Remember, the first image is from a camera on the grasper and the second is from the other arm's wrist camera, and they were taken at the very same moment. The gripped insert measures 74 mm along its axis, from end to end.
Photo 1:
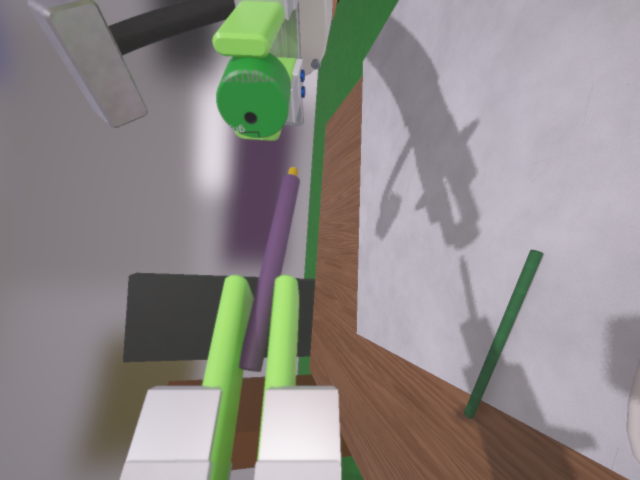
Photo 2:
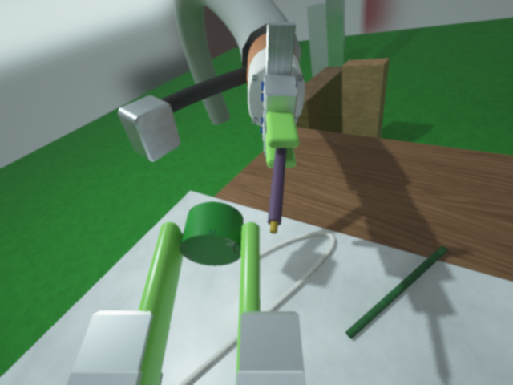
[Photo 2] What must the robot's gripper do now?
Tilt the gripped insert's back end 7° left and 7° away from the camera, pivoting on its tip. Move the gripped insert 22.2 mm left and 12.6 mm toward the camera. Then slide it straight in.
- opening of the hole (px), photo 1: (250, 118)
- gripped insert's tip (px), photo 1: (293, 170)
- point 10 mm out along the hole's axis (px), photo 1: (246, 135)
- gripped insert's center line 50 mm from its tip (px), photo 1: (267, 288)
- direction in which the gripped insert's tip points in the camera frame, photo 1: [0.12, -0.86, 0.50]
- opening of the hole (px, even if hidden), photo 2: (224, 216)
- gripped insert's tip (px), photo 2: (273, 232)
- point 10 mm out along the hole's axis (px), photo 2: (226, 198)
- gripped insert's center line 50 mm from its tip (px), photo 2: (280, 155)
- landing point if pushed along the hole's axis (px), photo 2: (273, 234)
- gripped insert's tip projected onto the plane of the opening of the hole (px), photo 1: (293, 168)
